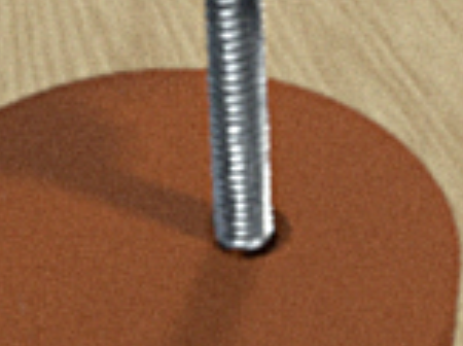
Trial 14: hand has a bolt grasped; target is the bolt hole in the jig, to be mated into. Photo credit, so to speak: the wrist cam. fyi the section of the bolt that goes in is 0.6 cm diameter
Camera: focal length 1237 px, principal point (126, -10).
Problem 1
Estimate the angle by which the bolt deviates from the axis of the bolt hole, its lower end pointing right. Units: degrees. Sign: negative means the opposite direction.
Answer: 1
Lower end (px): (242, 232)
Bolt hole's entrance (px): (247, 229)
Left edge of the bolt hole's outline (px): (217, 229)
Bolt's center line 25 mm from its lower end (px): (234, 34)
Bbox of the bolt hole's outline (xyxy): [217, 209, 278, 250]
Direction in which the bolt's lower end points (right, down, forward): [0.07, 0.87, 0.49]
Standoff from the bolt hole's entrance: 0.2 mm
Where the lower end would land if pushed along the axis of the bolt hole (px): (242, 233)
